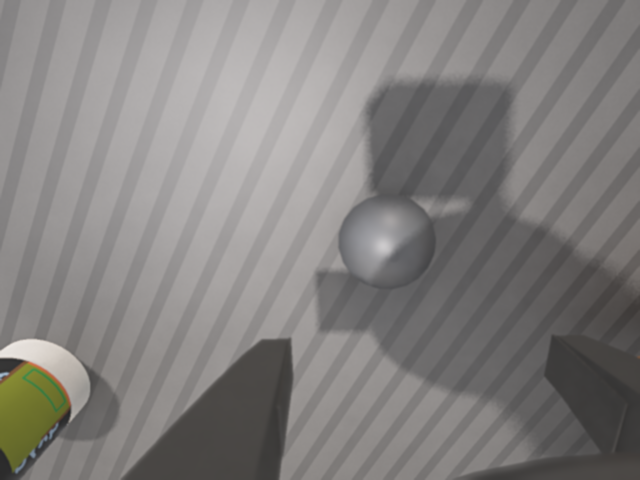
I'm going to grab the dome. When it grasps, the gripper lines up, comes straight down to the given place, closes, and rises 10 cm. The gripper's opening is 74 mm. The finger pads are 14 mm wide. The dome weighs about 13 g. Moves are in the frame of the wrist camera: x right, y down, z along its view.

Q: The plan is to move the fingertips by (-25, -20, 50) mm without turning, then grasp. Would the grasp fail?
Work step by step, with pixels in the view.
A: Open fingertips: (242, 273) and (415, 270)
Their height above the table: 14 mm
Way in: a finger hits the dome at (419, 259).
Answer: Yes

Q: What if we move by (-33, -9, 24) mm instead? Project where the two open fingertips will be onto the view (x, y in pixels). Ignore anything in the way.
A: (206, 310) and (412, 307)

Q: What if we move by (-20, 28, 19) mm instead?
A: (239, 419) and (453, 417)
